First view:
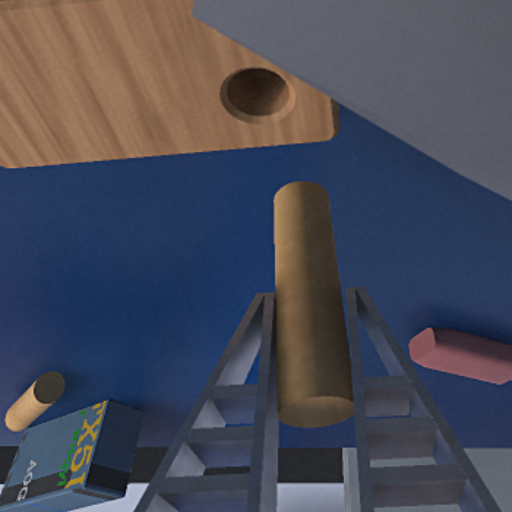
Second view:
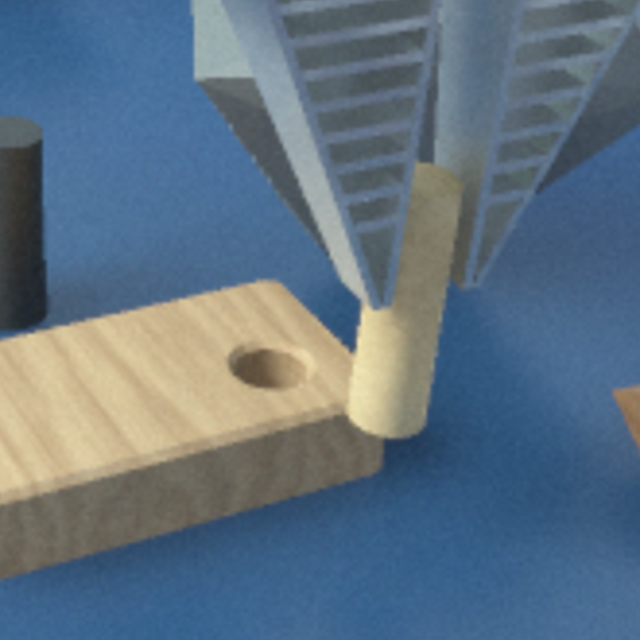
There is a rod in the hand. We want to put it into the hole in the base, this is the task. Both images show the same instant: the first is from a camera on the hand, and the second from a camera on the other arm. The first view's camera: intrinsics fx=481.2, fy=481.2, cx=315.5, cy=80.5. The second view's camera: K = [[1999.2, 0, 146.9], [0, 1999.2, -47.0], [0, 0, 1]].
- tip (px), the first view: [301, 199]
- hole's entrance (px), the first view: [257, 96]
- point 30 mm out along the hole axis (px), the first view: [239, 247]
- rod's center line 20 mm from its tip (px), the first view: [308, 295]
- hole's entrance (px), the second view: [271, 364]
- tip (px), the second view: [385, 415]
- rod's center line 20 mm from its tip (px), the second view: [405, 290]
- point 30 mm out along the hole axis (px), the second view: [284, 188]
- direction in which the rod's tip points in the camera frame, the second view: [-0.09, 0.94, 0.33]
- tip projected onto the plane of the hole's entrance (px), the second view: [383, 443]
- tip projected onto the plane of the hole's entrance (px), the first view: [301, 181]

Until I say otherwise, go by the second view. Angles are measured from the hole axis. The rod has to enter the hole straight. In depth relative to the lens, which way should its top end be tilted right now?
Toward the lens

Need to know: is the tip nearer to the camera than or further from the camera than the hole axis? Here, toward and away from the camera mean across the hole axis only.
nearer

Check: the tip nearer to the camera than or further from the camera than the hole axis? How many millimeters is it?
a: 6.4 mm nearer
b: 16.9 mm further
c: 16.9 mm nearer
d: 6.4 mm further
c

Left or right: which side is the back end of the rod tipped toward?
Right

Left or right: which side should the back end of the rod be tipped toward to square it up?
Left

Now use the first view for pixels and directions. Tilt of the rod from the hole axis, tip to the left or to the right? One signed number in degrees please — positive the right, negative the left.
-3.7

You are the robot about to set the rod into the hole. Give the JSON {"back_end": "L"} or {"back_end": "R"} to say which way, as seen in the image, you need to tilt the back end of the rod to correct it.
{"back_end": "L"}
